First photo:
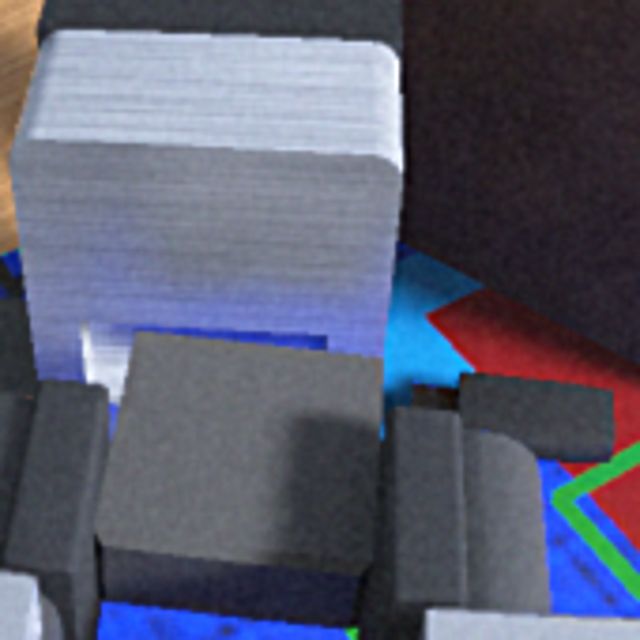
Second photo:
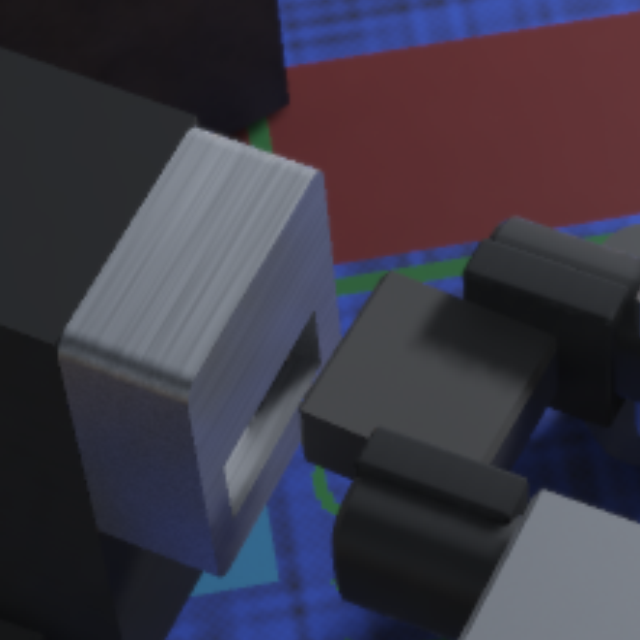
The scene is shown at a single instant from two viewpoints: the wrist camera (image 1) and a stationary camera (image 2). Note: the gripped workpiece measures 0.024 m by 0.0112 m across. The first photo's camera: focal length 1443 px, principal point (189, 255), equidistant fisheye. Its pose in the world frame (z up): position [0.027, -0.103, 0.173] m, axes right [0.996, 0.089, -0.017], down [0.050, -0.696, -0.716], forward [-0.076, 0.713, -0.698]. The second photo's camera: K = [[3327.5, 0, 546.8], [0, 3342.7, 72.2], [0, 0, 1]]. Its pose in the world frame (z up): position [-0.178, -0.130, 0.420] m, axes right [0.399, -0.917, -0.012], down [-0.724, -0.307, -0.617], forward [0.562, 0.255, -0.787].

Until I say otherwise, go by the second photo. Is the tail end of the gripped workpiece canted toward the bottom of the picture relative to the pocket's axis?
Yes
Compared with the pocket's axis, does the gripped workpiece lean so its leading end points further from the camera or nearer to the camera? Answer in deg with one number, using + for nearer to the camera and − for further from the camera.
-1
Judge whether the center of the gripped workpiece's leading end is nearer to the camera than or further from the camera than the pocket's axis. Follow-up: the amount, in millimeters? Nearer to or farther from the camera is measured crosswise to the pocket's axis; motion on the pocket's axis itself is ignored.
Nearer, 4.2 mm
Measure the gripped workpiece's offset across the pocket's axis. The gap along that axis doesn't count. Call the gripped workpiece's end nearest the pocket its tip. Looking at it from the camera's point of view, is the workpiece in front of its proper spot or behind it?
front
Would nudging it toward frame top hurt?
Yes
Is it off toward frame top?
Yes
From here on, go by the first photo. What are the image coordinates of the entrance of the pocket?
(204, 370)
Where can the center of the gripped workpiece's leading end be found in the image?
(257, 375)
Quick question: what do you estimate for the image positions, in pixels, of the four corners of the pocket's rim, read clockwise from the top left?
(80, 321), (328, 335), (322, 415), (88, 402)
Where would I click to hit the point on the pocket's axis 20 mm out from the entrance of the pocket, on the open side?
(187, 523)
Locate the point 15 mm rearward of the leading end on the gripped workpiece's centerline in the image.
(240, 497)
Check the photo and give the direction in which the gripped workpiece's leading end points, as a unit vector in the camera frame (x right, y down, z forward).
[0.13, -0.70, 0.71]
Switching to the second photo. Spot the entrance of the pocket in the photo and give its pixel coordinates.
(274, 413)
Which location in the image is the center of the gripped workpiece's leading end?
(341, 362)
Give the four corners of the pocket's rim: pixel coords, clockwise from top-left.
(314, 308), (321, 363), (233, 520), (224, 466)
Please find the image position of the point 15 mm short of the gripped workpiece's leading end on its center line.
(447, 405)
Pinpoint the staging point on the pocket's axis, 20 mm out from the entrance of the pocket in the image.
(415, 466)
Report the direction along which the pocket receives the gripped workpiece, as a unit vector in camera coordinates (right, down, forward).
[-0.92, -0.31, 0.26]
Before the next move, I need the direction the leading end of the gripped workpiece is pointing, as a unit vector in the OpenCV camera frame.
[-0.90, -0.34, 0.28]
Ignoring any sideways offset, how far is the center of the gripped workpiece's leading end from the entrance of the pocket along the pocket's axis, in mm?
7.4 mm
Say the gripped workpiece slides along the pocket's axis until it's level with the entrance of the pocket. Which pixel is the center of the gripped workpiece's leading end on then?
(289, 343)
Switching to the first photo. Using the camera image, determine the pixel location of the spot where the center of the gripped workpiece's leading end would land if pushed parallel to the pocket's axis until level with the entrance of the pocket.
(261, 320)
